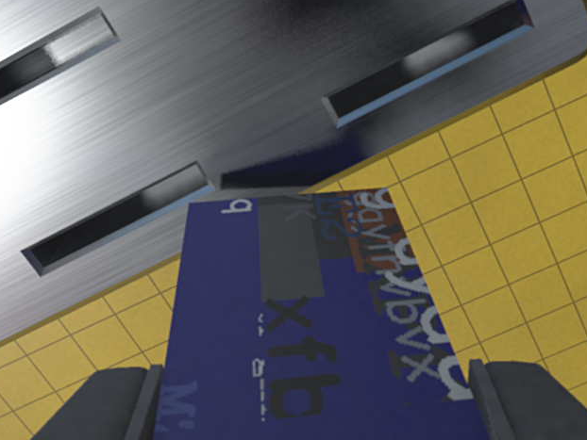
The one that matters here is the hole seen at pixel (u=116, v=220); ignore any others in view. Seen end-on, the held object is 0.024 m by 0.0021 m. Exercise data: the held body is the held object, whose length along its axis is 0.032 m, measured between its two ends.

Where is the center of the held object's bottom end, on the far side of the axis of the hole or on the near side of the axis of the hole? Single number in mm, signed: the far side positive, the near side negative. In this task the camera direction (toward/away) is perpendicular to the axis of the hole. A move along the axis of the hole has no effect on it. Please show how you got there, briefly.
Leading end at (289, 200), hole at (116, 220)
Gap along the axis ≈ 3.0 mm
Pushed straight in, it lands at (288, 188)
Its miss has a component of 70.0 px to the near side
Scale that way ≈ 7.05 px/mm
Offset = 70.0 / 7.05 = 9.9 mm
=> -9.9
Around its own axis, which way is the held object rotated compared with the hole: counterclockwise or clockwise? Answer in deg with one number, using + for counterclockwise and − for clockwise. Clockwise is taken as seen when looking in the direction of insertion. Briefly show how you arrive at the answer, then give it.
Across its leading end, its midline runs from (189, 208) to (386, 193)
Matched to the hole, that would run from (204, 241) to (378, 158)
So it's rolled about 26° clockwise
=> -26
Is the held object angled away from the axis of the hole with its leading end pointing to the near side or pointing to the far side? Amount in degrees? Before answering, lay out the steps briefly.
If it were straight, the held object would be seen about 29° from end-on
It's seen about 38° from end-on
Its back end leans 38 - 29 = 9° to the far side, so its leading end points to the near side
=> Near side, 9°
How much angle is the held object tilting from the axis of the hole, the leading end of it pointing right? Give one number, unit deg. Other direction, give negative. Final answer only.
-5
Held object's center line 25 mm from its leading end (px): (314, 403)
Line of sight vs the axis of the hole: 34°
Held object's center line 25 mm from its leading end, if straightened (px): (298, 364)
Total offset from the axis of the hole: 22.4 mm
